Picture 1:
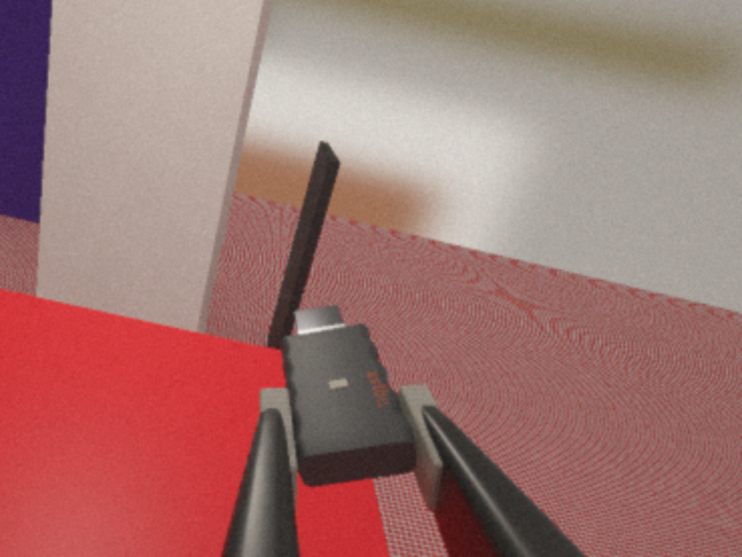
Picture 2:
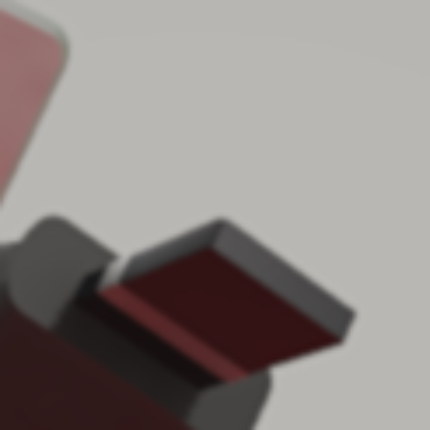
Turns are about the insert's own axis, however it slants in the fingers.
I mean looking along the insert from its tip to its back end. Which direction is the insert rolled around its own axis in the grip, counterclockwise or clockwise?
Clockwise

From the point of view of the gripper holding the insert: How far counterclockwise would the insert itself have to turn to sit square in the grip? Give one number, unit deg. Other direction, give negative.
-9

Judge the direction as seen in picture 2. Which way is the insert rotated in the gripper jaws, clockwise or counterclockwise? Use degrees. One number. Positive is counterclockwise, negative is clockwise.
-9

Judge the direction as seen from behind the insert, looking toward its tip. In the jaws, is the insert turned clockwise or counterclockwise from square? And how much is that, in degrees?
9° counterclockwise

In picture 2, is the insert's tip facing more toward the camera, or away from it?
Toward
